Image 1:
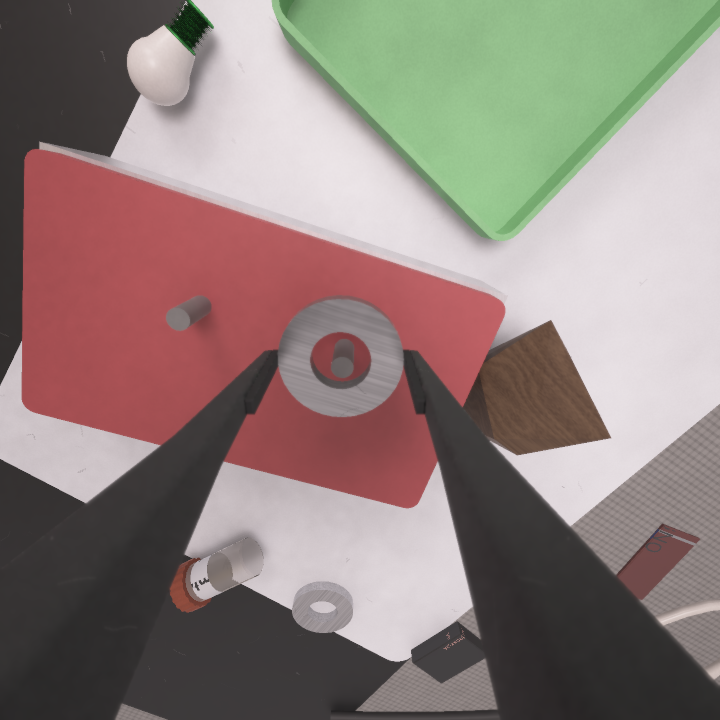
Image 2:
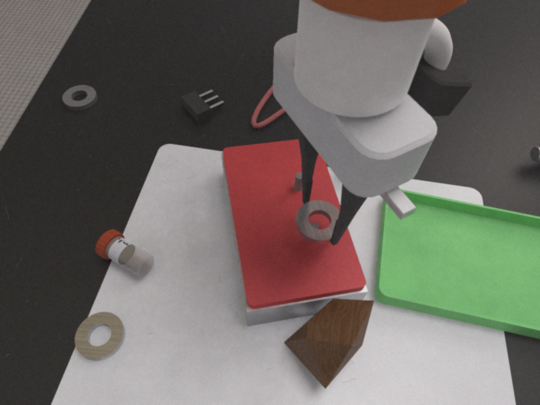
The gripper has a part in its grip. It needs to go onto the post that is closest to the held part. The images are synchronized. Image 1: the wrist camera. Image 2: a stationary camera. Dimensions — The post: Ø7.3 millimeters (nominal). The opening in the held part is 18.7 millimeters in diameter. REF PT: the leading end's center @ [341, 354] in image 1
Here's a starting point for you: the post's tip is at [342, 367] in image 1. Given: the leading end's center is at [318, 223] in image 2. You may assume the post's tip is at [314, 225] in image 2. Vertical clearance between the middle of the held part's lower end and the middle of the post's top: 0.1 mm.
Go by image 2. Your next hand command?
It's lined up and straight, so guide it straight on.

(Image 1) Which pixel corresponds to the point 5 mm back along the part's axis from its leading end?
[340, 360]

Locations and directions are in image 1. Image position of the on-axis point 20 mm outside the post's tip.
[339, 394]

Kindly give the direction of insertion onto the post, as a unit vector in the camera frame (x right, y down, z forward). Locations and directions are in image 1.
[0.00, -0.35, 0.93]

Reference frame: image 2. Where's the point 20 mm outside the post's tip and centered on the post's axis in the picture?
[317, 212]

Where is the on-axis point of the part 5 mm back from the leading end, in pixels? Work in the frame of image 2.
[319, 220]

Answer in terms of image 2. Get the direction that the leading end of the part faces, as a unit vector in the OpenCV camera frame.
[-0.04, 0.56, 0.83]

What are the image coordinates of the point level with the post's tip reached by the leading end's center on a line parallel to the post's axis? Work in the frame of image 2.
[318, 223]

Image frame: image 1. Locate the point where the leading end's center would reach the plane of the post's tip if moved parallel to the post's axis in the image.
[341, 354]
